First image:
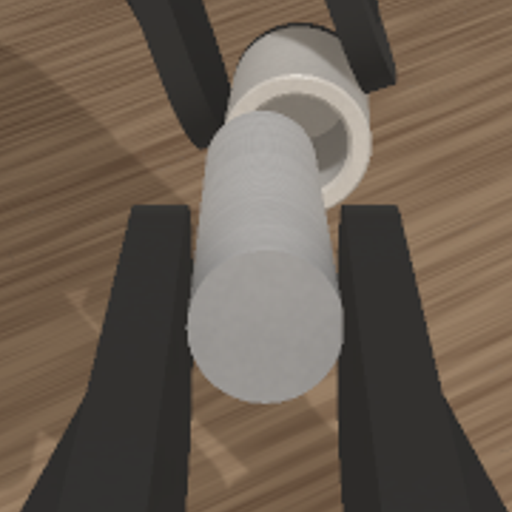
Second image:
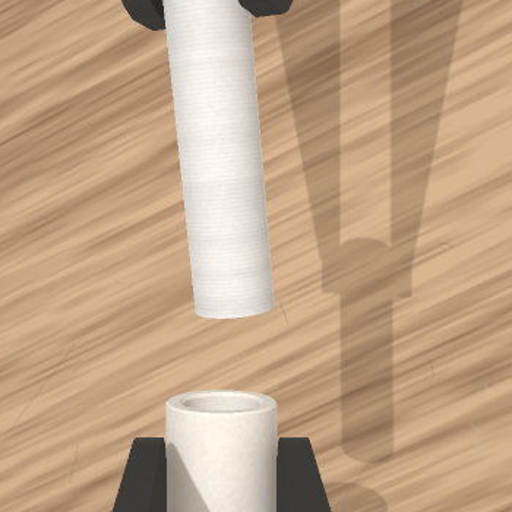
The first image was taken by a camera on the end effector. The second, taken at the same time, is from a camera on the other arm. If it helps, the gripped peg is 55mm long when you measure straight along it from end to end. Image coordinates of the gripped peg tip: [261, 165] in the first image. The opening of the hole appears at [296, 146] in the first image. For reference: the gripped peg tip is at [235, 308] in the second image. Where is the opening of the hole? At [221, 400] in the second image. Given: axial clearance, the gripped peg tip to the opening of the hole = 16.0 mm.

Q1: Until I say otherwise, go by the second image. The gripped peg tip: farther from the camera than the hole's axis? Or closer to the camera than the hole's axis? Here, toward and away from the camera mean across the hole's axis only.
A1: closer

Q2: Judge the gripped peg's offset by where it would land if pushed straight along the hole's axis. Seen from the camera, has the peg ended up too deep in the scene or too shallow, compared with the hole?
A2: Too shallow

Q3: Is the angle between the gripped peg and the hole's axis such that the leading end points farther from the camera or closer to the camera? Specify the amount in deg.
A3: 6° farther

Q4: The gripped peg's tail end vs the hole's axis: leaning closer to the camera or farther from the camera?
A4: closer

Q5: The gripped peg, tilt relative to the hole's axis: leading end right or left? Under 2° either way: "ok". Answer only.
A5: right

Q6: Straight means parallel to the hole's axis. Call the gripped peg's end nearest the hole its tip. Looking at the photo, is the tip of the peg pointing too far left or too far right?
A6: It's pointing too far right.

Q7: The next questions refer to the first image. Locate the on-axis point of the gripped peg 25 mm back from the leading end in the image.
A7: [262, 224]

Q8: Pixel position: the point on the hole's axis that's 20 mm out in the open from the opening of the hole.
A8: [292, 209]

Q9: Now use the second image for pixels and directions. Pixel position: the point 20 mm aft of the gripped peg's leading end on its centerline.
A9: [223, 183]

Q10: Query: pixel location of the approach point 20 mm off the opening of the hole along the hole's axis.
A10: [221, 281]

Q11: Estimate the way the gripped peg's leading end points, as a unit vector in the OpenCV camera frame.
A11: [0.09, 0.97, 0.22]

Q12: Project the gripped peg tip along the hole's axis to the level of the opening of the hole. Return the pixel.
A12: [235, 407]

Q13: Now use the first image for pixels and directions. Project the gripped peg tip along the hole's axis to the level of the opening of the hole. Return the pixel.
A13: [266, 117]

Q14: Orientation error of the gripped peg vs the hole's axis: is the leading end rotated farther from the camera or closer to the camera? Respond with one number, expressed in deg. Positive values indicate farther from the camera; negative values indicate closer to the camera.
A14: 8

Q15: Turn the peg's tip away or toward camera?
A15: toward
